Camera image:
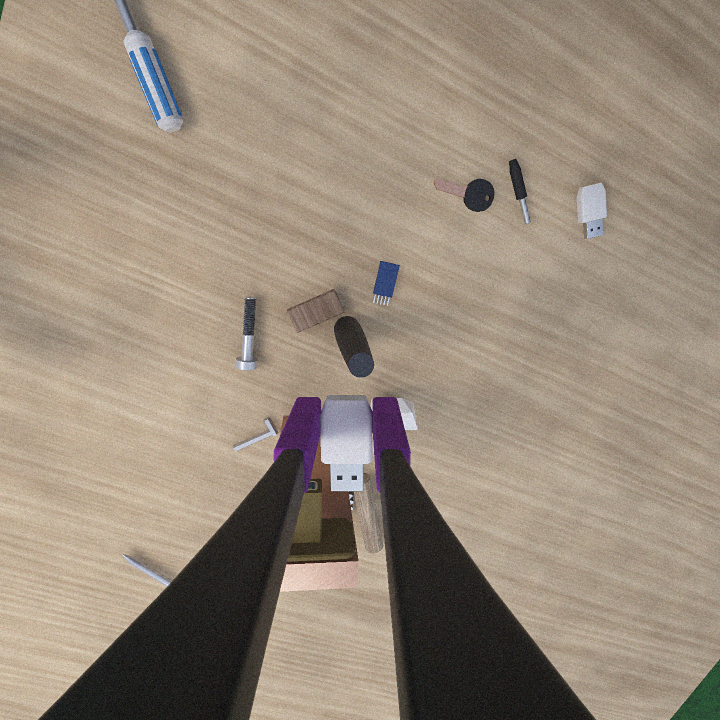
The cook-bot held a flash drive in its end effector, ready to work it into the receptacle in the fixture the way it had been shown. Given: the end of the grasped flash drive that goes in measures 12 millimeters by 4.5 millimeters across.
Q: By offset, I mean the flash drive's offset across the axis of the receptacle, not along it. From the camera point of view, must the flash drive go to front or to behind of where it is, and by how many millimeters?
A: To behind, 22 mm

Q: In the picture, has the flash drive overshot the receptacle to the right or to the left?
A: It has overshot to the right.

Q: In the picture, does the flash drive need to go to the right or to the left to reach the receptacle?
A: It needs to go to the left.

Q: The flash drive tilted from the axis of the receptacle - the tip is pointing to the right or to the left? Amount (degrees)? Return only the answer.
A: 2° right

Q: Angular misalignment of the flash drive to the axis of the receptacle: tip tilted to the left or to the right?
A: right
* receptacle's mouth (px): (300, 485)
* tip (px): (347, 488)
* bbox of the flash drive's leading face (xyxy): [330, 485, 363, 491]
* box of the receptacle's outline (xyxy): [285, 482, 315, 489]
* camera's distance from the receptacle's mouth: 18.6 cm
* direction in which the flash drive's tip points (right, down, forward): [0.00, 0.97, 0.25]
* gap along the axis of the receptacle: 13 mm
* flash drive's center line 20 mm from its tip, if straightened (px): (349, 439)
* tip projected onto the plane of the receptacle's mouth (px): (346, 517)
